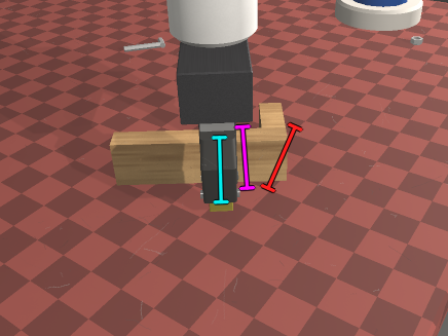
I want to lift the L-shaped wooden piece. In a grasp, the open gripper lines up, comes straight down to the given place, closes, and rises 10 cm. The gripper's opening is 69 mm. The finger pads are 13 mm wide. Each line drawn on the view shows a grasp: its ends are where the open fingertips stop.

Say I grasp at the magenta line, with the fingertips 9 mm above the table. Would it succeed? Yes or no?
Yes
